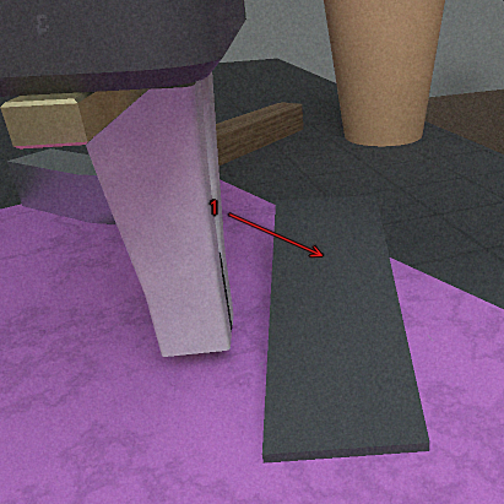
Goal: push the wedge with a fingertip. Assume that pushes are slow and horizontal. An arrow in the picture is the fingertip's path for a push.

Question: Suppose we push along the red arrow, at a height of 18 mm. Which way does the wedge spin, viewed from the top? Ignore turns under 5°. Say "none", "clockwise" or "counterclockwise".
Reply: clockwise
